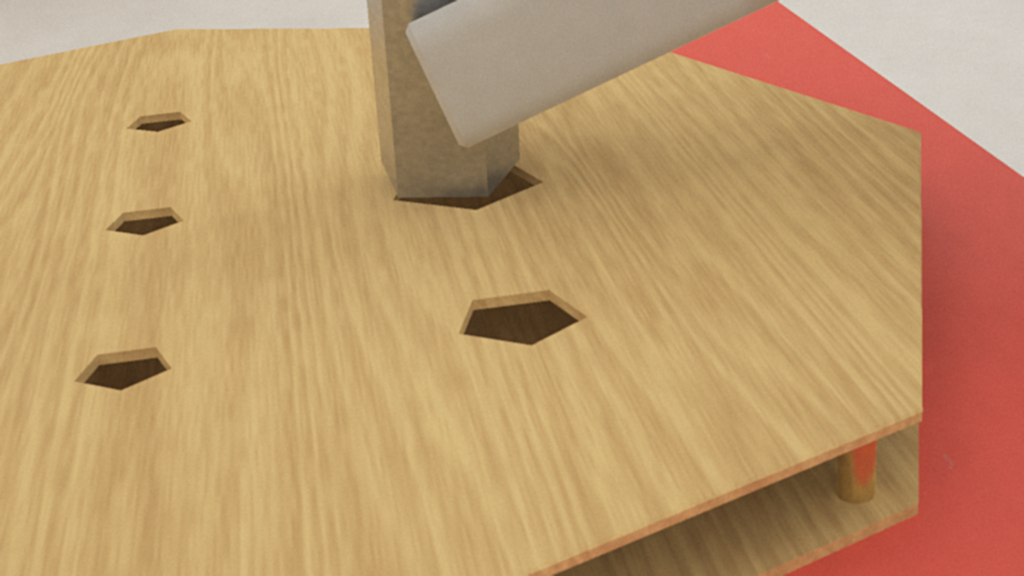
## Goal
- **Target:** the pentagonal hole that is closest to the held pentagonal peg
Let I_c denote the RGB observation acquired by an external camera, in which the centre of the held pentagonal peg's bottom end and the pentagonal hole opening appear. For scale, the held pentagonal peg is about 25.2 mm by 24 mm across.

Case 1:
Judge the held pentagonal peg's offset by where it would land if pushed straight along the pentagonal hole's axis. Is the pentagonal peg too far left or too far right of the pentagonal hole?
left
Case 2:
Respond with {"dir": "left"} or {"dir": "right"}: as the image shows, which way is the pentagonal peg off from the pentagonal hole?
{"dir": "left"}
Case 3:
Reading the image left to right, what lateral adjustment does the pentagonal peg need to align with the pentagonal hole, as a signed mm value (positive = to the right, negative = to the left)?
+2.8 mm
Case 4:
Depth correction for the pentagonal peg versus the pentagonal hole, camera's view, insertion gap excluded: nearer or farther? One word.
nearer
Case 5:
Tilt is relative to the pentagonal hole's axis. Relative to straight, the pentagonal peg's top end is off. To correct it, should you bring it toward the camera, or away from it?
away
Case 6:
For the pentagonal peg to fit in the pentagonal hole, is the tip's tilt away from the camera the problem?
Yes
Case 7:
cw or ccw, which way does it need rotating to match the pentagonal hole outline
cw
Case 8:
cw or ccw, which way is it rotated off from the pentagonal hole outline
ccw
